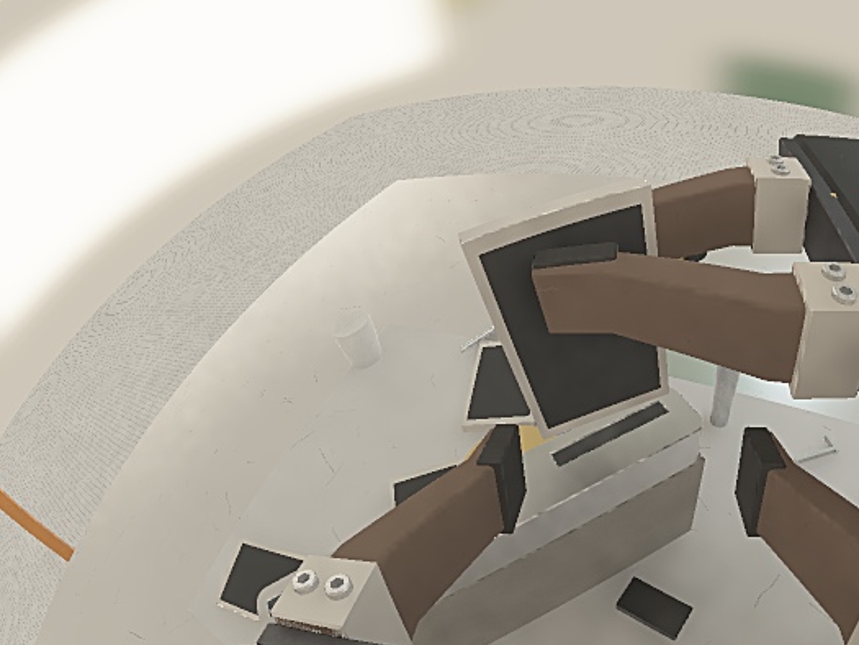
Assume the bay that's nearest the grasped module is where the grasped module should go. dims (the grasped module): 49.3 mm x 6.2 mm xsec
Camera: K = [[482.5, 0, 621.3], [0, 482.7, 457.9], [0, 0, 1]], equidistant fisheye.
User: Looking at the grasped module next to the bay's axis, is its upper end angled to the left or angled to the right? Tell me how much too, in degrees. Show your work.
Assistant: Bottom at [604, 410]
50 mm back along its center line: [578, 305]
If it were straight, that would be at [595, 298]
The difference has a component of 17.4 px to the left
At about 3.43 px/mm, that's 17.4 / 3.43 = 5.1 mm
Its upper end leans asin(5.1 / 50) = 6° that way, so its bottom points to the right
So: left, 6°

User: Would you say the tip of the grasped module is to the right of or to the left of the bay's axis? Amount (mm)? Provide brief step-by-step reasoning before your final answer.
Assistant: Bottom at [604, 410], bay at [611, 431]
Gap along the axis ≈ 13.8 mm
Pushed straight in, it lands at [606, 433]
Its miss has a component of 5.4 px to the left
Scale that way ≈ 2.56 px/mm
Offset = 5.4 / 2.56 = 2.1 mm
So: left, 2.1 mm

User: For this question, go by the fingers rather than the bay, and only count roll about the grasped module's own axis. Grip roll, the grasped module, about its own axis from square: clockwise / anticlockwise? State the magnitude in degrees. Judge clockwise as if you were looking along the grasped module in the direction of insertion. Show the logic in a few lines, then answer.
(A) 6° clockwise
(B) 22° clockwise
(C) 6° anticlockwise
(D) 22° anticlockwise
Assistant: Across its bottom, its midline runs from [541, 434] to [666, 388]
Square in the fingers, that would run from [539, 414] to [671, 407]
So it's rolled about 22° anticlockwise
So: D

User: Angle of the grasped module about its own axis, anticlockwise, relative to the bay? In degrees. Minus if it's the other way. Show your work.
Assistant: Across its bottom, its midline runs from [541, 434] to [666, 388]
Matched to the bay, that would run from [546, 444] to [659, 379]
So it's rolled about 12° clockwise
So: -12

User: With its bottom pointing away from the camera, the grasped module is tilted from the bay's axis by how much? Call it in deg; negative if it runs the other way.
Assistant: +3

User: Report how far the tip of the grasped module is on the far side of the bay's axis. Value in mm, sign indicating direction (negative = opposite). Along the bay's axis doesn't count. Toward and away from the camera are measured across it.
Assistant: -1.1
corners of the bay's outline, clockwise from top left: [550, 453], [659, 400], [668, 410], [559, 466]
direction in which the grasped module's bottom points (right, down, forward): [0.12, 0.54, 0.83]
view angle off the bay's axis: 39°
